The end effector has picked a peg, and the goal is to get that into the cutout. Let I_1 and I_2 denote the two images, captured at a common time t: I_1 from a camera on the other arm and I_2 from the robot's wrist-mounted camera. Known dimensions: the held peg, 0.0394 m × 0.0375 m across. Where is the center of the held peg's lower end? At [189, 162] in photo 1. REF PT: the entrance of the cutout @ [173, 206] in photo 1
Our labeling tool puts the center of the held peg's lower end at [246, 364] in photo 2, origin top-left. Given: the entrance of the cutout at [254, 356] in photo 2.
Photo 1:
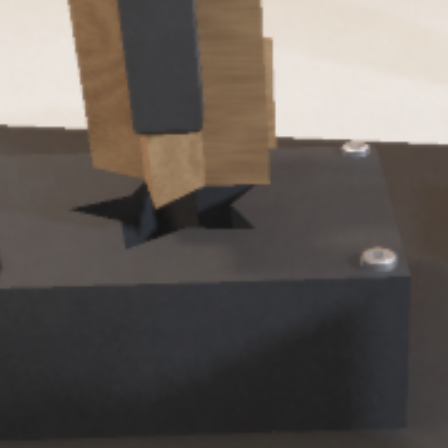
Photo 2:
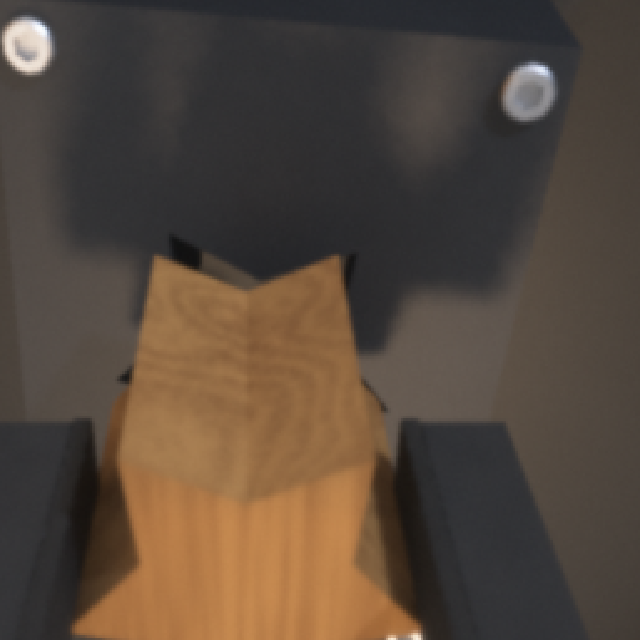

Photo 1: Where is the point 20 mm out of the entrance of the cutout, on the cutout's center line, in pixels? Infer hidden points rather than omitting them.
[165, 120]

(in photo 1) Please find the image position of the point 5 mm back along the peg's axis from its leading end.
[188, 141]

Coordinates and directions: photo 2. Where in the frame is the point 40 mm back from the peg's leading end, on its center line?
[246, 548]

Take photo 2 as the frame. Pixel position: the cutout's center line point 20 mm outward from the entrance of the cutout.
[237, 427]

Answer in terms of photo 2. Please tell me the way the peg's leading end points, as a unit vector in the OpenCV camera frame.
[0.00, -0.60, 0.80]

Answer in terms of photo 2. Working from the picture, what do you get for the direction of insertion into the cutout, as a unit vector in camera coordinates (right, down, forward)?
[0.12, -0.59, 0.80]

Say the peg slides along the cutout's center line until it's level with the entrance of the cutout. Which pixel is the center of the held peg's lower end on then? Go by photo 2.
[254, 331]

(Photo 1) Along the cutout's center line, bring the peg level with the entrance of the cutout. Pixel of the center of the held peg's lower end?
[193, 205]

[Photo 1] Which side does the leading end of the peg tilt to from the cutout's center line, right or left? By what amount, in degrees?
right, 1°

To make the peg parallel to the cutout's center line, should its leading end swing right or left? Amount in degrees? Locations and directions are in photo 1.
left, 1°

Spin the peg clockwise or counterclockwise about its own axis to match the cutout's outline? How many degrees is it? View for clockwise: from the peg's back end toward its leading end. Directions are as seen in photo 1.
clockwise, 3°

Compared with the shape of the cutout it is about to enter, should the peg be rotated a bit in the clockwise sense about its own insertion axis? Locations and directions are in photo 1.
Yes

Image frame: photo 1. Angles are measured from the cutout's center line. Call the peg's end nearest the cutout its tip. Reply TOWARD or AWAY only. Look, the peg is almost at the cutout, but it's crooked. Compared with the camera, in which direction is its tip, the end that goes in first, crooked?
AWAY

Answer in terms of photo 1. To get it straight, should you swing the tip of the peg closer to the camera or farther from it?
closer

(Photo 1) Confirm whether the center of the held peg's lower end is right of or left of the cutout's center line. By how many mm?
right, 4.5 mm

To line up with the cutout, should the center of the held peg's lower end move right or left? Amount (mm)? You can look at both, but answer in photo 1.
left, 4.5 mm
